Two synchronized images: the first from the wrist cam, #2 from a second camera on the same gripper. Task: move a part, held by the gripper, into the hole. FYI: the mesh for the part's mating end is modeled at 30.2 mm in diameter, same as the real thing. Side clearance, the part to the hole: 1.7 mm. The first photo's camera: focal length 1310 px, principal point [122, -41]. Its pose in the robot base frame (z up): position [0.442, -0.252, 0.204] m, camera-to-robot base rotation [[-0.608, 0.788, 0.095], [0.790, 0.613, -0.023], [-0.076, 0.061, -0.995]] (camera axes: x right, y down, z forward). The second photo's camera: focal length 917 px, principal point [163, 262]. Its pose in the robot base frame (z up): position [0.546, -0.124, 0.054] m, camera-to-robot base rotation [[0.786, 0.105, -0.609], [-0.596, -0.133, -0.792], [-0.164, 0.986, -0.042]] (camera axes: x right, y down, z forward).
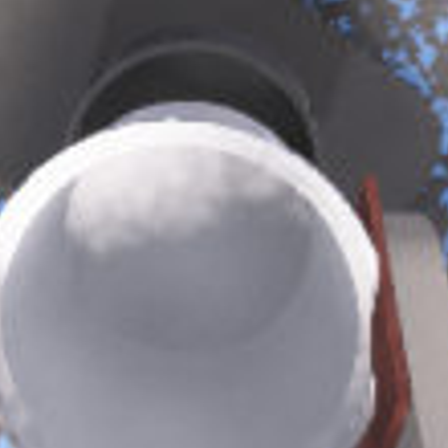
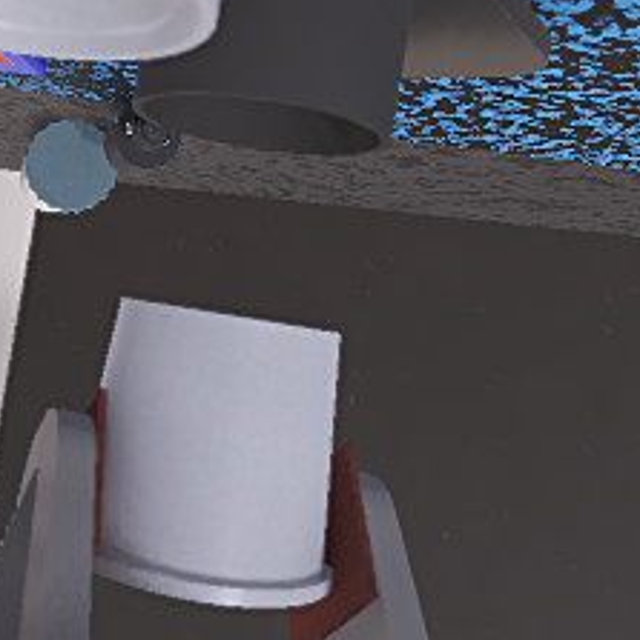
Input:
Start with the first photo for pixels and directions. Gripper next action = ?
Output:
It's lined up and straight, so push it straight in.
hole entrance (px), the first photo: [192, 173]
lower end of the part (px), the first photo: [187, 230]
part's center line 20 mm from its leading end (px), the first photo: [182, 284]
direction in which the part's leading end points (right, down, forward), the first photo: [0.08, -0.06, 1.00]
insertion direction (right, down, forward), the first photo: [0.08, -0.06, 1.00]
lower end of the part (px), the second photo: [230, 315]
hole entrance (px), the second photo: [259, 127]
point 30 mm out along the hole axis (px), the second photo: [225, 338]
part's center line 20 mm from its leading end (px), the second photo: [206, 458]
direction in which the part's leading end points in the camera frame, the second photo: [0.16, -0.99, 0.04]
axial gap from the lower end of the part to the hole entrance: 26.7 mm
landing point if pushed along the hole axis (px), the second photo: [261, 127]
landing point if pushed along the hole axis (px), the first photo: [192, 178]
